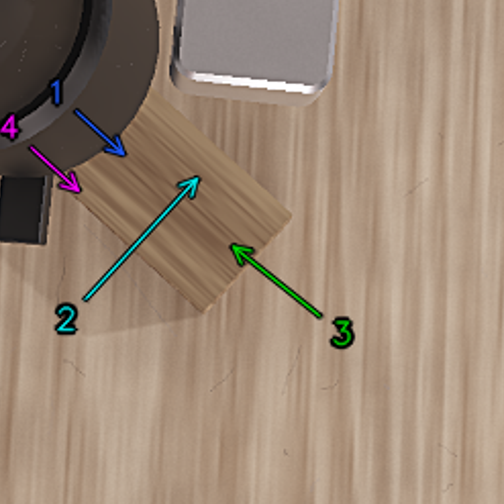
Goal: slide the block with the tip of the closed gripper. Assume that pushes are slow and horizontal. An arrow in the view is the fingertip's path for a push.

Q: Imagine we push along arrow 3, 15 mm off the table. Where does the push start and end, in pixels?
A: From [319, 315] to [233, 247]

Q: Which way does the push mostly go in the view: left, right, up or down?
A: left

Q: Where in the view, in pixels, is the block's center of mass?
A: [176, 201]

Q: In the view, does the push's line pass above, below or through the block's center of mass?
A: Through it

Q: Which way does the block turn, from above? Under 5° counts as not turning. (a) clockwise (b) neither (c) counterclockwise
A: b
